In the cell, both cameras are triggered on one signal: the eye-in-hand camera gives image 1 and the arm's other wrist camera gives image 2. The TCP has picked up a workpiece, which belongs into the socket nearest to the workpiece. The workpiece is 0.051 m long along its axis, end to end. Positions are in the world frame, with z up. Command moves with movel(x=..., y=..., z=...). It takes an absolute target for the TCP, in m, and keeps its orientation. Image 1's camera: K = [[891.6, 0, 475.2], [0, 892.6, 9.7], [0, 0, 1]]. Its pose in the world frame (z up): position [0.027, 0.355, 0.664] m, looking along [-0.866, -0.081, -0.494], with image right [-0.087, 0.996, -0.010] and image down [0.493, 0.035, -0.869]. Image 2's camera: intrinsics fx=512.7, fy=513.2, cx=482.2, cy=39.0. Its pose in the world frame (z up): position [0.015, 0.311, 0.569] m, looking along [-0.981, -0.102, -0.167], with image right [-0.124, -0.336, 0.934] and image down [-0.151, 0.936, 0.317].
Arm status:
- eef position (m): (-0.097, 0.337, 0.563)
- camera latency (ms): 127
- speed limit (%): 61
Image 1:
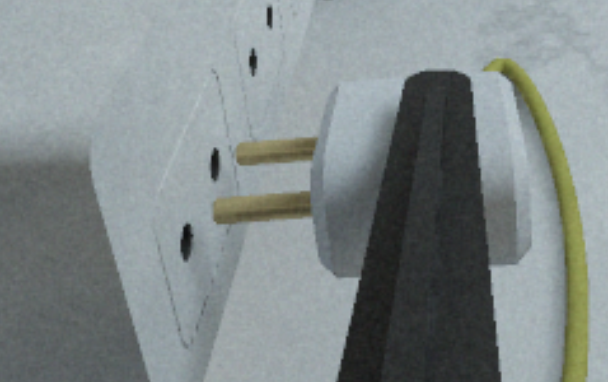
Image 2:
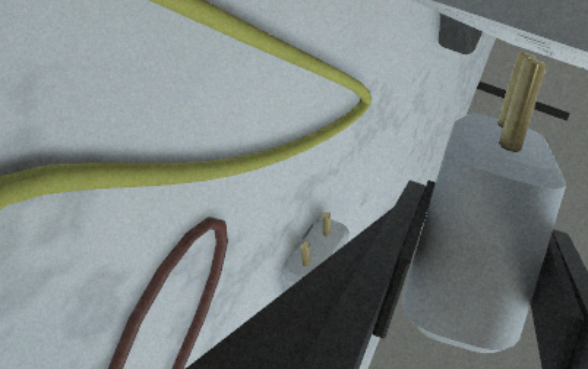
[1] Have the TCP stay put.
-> movel(x=-0.097, y=0.337, z=0.563)
